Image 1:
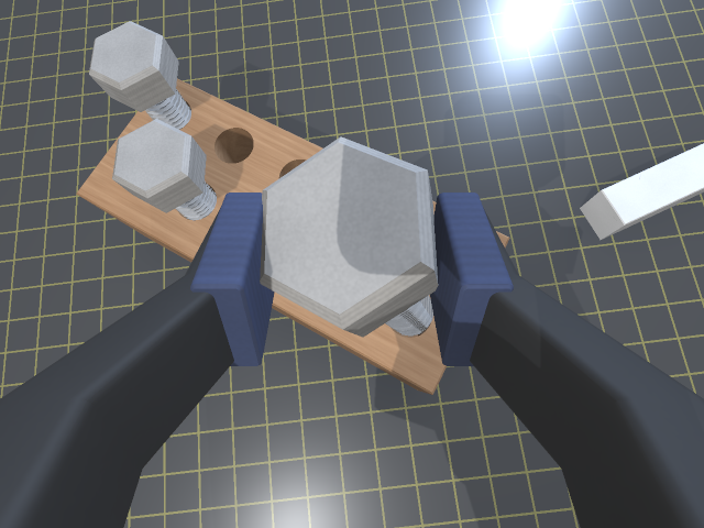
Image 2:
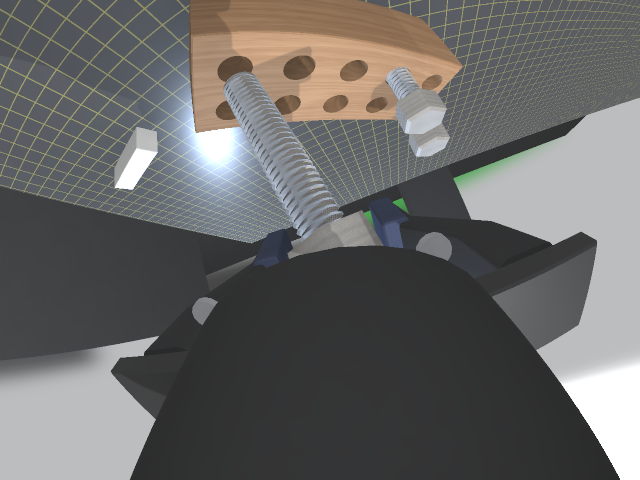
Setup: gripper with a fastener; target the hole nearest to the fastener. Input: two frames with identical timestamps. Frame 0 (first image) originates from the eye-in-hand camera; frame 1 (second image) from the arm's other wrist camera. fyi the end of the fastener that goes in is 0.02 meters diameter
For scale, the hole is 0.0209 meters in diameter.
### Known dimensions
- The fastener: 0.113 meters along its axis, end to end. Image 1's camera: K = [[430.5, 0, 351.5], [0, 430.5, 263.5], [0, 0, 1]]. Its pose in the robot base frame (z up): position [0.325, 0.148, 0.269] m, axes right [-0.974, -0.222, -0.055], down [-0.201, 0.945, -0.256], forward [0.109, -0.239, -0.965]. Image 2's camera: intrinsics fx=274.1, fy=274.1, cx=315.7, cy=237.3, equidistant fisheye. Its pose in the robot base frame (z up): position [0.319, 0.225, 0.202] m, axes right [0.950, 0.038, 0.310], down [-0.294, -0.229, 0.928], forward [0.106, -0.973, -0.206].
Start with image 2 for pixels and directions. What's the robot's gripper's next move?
Tilt the fastener's rear end 10° to the left and 3° away from the viewer, pivoting on its tip. Move the fastener 1 mm to the left and 2 mm away from the viewer. Then guide it straight in.
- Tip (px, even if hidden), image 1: (410, 312)
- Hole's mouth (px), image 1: (409, 314)
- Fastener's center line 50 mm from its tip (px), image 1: (392, 290)
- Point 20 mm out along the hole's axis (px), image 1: (412, 307)
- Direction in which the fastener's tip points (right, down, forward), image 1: [0.24, 0.24, 0.94]
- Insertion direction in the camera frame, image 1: [0.05, 0.26, 0.96]
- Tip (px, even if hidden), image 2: (240, 85)
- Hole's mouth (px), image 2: (235, 69)
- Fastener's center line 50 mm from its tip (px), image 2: (277, 149)
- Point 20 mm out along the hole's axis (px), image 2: (240, 91)
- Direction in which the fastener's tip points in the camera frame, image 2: [-0.47, -0.85, 0.23]
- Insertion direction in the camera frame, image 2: [-0.31, -0.93, 0.21]
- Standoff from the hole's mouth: 17 mm
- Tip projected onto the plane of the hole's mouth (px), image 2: (235, 67)
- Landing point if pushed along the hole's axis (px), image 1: (407, 317)
